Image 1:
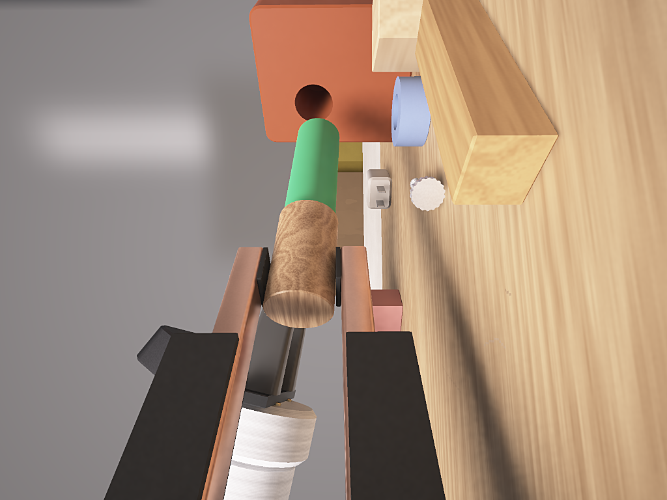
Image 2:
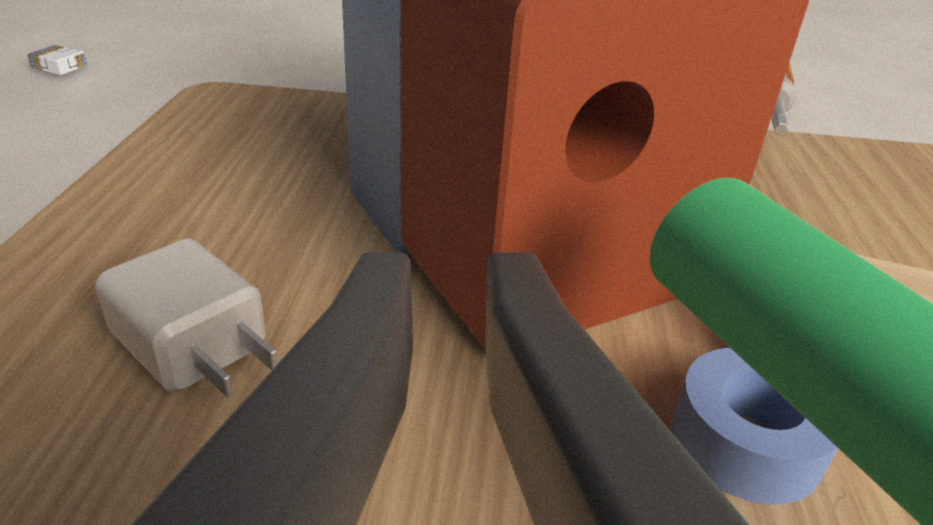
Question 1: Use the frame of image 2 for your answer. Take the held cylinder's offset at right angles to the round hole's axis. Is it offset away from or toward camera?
Toward
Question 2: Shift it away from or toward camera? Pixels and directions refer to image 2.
Away
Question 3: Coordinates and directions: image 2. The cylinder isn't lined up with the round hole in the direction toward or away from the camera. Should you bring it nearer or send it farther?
Farther
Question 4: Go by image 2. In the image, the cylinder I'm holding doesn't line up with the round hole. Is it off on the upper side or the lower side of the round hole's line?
lower
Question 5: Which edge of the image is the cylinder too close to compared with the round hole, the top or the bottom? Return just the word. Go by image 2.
bottom
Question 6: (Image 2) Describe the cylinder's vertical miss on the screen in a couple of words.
Too far down
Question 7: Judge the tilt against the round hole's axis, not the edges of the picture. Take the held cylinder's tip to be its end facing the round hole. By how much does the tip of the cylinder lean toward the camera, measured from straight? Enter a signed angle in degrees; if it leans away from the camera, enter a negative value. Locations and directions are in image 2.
-5°
